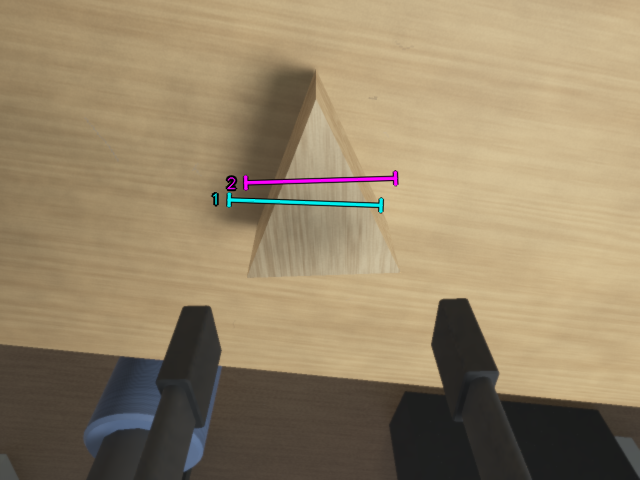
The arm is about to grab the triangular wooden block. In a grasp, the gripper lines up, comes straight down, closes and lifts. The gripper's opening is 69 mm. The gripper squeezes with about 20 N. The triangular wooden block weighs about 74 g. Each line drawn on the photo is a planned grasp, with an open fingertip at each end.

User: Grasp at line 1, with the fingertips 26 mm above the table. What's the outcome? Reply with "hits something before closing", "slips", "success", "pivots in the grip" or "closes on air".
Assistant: hits something before closing
